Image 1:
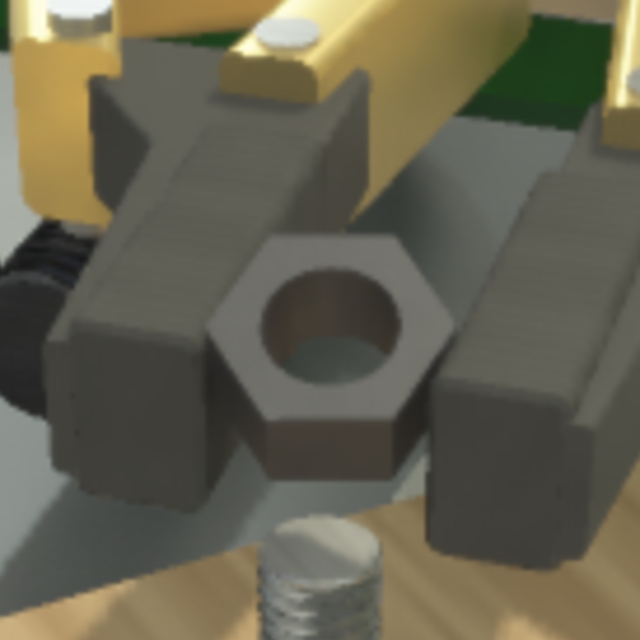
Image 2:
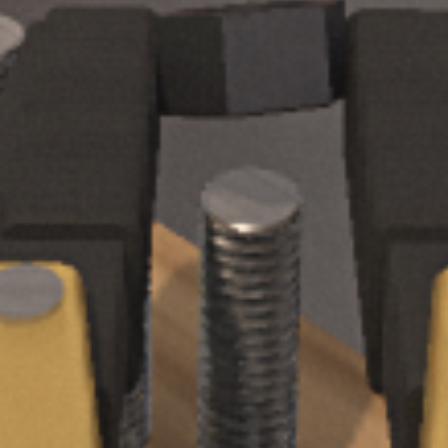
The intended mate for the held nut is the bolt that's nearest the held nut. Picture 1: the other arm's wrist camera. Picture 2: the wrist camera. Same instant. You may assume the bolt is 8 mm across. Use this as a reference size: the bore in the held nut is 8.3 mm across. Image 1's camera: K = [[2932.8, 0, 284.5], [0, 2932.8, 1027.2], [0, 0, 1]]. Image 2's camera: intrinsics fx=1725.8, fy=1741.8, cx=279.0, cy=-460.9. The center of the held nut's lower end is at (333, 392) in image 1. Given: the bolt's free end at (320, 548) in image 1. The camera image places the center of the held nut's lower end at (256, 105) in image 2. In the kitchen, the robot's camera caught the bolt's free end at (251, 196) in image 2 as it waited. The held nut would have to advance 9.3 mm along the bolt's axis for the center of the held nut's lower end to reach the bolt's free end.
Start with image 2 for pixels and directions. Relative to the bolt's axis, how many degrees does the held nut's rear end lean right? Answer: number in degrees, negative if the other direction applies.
-5
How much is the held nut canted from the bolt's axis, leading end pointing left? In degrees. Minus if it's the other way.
-5
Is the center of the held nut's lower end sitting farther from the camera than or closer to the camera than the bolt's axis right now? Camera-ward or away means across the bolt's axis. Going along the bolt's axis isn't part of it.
closer
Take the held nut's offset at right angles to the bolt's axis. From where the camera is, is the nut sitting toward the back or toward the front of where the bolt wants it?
front
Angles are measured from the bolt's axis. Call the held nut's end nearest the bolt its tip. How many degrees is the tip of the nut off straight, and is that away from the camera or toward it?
25°, toward the camera
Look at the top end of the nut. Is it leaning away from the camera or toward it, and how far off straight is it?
Away from the camera, 25 degrees
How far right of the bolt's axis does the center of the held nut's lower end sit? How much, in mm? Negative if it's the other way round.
0.2
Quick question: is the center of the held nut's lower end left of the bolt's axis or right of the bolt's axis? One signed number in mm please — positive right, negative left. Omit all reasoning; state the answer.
0.2
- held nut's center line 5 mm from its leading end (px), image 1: (331, 344)
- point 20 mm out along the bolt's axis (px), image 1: (323, 255)
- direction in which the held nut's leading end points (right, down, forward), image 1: [0.04, 0.37, 0.93]
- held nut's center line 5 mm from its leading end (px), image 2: (251, 33)
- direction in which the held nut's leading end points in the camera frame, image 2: [0.08, 0.98, -0.20]
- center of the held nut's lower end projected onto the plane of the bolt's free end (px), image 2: (253, 220)
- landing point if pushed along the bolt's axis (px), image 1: (331, 522)
